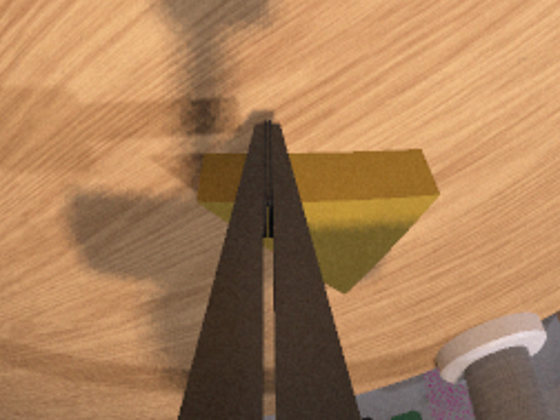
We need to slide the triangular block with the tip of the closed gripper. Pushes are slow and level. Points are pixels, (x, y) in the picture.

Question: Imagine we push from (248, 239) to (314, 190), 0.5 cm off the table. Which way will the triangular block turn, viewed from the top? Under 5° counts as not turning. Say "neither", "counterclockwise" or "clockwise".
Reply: clockwise
